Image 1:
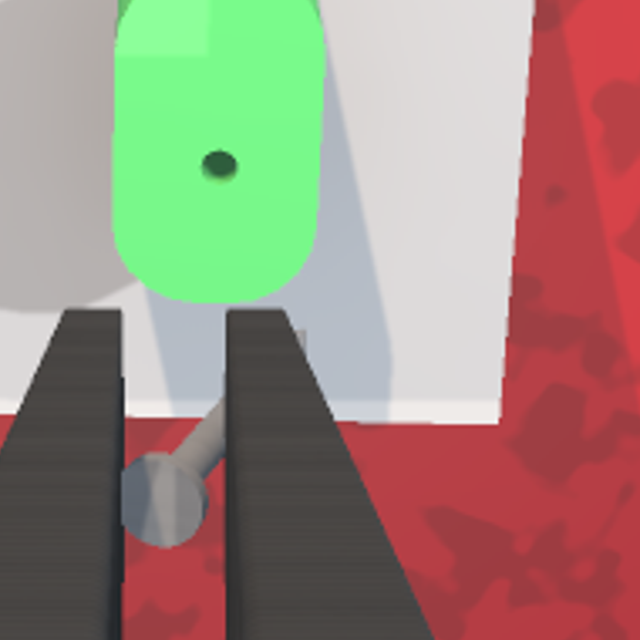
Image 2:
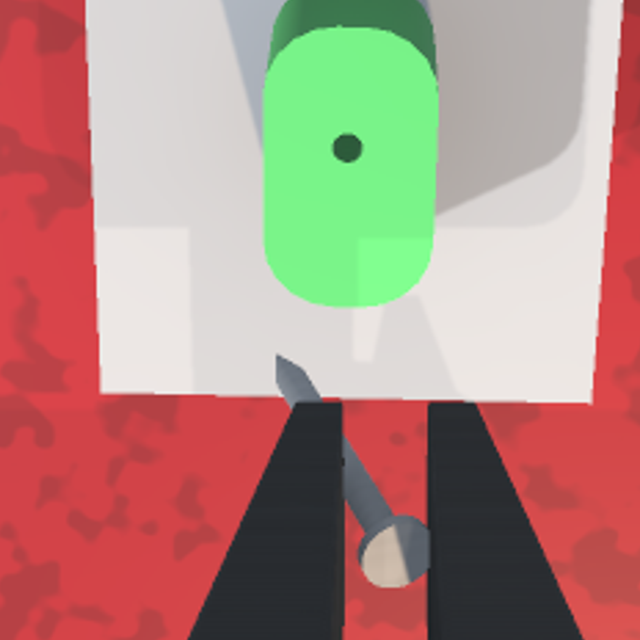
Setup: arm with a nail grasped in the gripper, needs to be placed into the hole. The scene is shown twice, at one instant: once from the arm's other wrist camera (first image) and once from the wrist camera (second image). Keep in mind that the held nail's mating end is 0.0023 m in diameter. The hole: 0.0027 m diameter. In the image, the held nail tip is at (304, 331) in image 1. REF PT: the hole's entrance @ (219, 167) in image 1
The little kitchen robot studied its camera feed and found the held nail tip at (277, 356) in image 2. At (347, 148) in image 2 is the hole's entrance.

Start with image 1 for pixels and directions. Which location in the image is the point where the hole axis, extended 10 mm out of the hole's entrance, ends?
(221, 218)

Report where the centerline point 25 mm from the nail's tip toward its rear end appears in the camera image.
(168, 490)

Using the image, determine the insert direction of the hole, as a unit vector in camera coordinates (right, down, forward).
[0.00, -0.40, 0.92]

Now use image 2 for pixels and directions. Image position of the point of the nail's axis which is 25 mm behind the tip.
(389, 540)

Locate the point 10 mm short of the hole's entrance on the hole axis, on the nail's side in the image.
(345, 191)

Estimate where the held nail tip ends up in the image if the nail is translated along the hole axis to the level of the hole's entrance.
(295, 178)

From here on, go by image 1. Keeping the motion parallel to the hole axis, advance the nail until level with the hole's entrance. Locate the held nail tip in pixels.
(282, 131)

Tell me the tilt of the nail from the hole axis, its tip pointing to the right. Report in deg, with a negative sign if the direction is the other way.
+19

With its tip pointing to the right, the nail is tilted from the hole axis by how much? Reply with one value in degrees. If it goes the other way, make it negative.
+19

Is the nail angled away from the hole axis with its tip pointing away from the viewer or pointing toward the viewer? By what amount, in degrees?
away, 5°

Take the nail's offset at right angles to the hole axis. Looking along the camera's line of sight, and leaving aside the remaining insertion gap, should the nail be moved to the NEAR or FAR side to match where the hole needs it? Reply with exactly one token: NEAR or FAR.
FAR
